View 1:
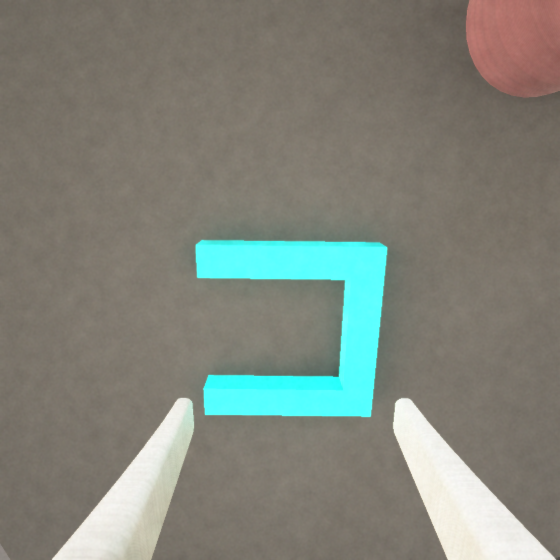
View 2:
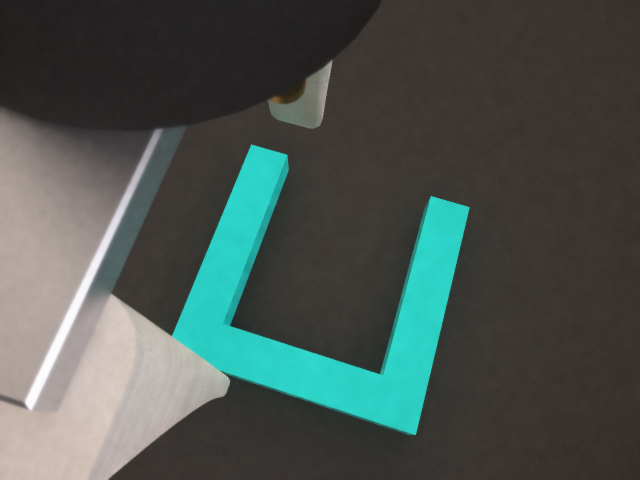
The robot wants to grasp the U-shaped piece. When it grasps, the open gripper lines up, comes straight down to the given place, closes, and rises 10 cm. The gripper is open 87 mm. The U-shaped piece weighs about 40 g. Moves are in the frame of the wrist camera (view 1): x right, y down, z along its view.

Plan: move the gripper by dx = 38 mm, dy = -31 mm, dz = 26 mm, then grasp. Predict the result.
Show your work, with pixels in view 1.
Open fingertips: [281, 333] and [452, 333]
Their height above the table: 4 mm
Way in: clear.
The fingers overlap it by 8 mm from their tips.
Width at the pads: 15 mm
Once gripped, the pads press on it head-on.
Weight: about 40 g
Center of mass: [307, 331], 27 mm horizontally from the middle of where it's gripped
The pads can hold that.
Answer: It's held firmly, and lifts cleanly.

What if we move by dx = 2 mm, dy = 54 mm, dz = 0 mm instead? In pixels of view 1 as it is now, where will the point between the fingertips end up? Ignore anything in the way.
[298, 540]

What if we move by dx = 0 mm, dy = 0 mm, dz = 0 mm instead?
[293, 415]

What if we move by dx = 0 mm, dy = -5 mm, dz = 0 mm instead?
[293, 403]

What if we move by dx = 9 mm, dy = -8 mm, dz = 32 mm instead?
[307, 375]
